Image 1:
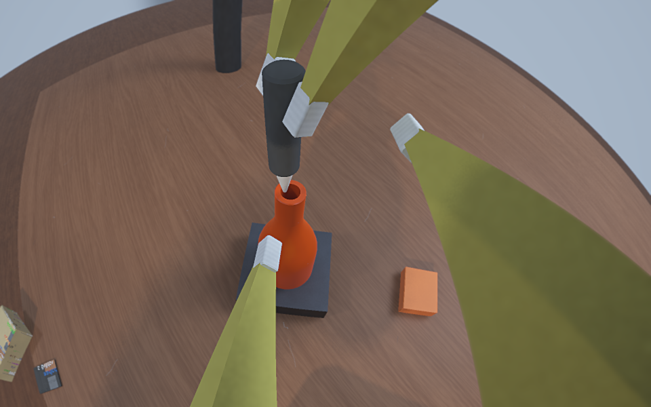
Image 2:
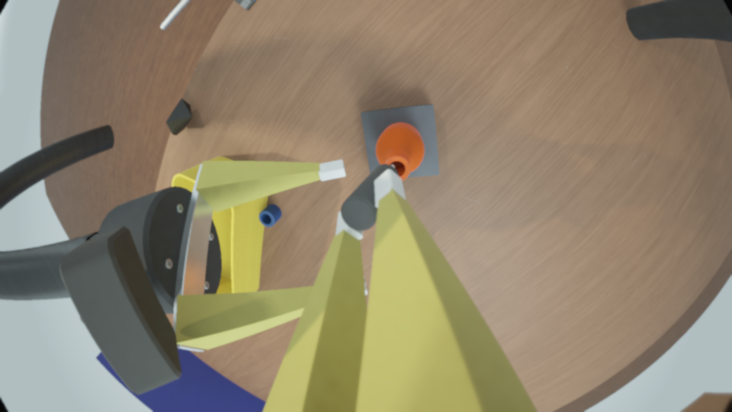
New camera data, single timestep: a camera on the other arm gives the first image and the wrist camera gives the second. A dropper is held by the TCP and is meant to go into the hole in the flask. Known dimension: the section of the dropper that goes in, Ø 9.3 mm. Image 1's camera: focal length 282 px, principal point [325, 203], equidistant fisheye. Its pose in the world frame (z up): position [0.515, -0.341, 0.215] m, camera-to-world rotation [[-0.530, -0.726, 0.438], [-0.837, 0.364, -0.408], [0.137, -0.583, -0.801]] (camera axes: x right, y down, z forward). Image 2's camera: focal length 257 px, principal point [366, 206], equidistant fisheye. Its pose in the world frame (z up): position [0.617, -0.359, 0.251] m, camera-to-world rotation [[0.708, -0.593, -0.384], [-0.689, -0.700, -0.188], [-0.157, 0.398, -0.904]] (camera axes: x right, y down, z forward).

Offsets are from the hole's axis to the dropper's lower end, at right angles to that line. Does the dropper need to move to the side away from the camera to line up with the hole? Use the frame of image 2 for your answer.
Yes

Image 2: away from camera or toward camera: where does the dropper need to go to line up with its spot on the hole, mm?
away from camera, 1.7 mm

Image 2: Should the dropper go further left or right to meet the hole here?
right

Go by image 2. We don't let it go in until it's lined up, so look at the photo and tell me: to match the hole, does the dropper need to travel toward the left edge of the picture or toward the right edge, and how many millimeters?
Toward the right edge, 2.7 mm

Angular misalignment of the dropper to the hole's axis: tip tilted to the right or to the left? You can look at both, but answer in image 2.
Right

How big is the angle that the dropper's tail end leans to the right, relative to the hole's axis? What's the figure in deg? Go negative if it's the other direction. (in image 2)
-7
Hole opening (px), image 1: [290, 191]
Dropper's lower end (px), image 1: [284, 190]
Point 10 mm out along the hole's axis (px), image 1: [291, 177]
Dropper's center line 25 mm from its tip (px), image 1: [284, 156]
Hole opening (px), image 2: [397, 169]
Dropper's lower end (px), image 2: [392, 166]
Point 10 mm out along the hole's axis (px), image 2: [396, 173]
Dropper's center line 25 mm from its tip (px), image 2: [383, 179]
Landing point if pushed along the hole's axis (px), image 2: [393, 165]
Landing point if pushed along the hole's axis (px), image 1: [284, 194]

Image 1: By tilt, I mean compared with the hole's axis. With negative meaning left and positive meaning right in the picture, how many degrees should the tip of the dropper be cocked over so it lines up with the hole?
-2°

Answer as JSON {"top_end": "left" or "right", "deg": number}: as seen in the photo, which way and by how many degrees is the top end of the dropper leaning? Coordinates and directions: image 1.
{"top_end": "left", "deg": 2}
